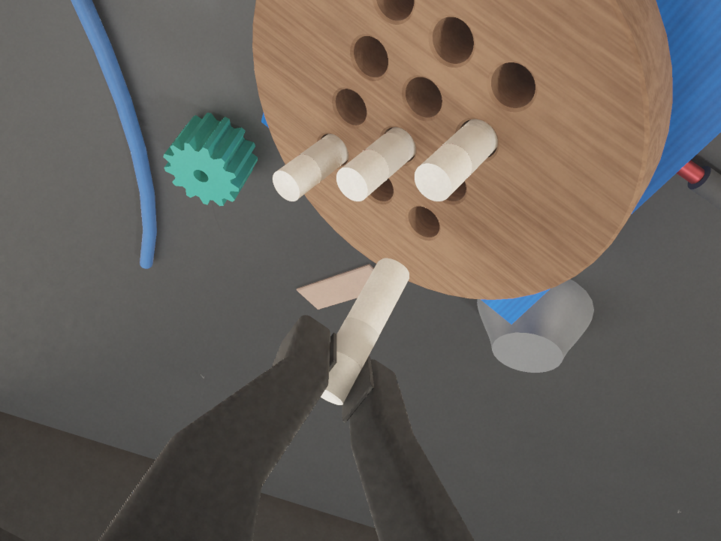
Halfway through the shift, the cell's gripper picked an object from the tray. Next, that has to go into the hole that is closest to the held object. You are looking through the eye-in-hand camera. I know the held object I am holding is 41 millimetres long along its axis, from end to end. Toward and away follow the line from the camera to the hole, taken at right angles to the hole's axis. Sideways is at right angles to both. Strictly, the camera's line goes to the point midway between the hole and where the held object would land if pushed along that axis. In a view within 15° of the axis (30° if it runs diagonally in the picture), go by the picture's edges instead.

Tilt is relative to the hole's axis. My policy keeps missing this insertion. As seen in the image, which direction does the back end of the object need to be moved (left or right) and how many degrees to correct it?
Left, 14 degrees
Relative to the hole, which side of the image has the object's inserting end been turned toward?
Left
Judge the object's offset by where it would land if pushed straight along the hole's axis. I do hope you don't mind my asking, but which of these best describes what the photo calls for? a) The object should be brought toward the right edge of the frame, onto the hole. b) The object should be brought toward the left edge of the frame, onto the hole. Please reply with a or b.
b
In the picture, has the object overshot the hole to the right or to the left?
It has overshot to the right.
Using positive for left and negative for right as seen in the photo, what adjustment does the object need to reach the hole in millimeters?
+3.3 mm
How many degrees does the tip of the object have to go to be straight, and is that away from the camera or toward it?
12°, away from the camera
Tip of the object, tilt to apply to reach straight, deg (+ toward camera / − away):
-12°
